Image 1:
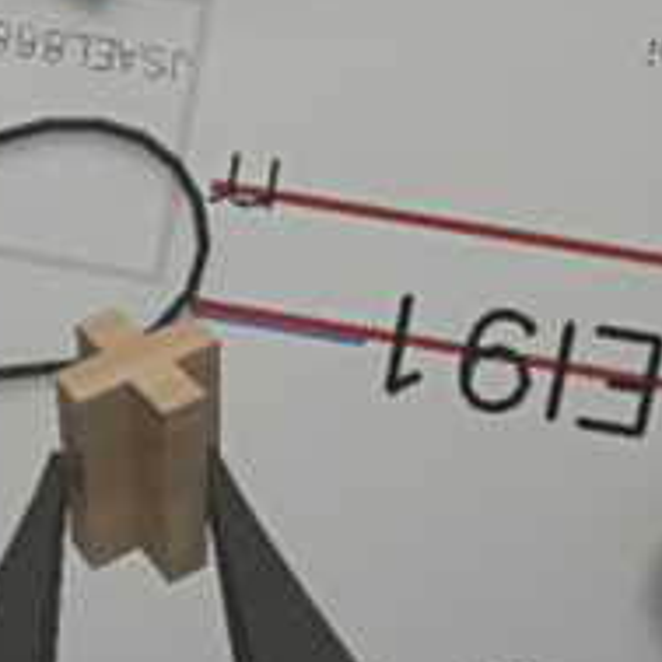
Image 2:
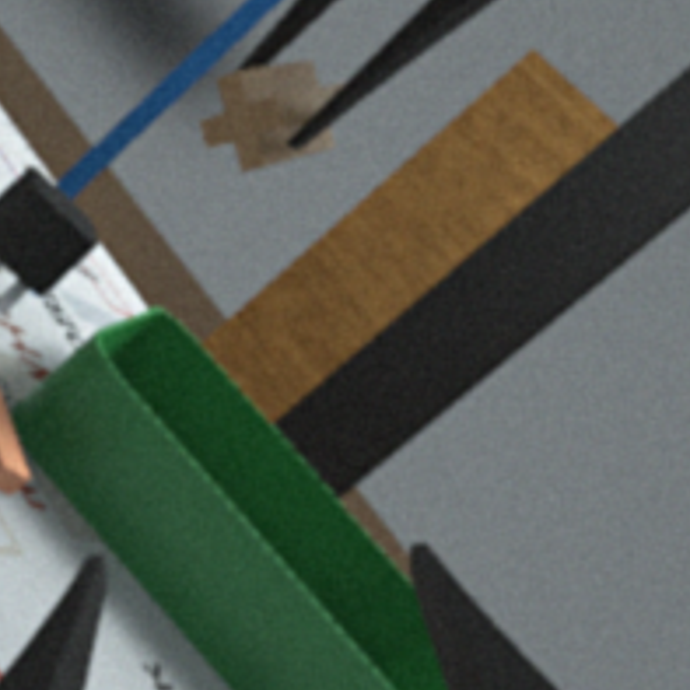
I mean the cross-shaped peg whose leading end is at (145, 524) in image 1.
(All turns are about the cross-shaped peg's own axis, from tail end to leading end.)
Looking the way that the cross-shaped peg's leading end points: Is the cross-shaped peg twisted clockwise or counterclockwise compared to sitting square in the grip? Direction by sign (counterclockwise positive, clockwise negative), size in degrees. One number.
30

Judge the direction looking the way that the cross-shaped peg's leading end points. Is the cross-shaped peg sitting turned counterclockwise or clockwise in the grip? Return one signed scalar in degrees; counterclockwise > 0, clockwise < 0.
30
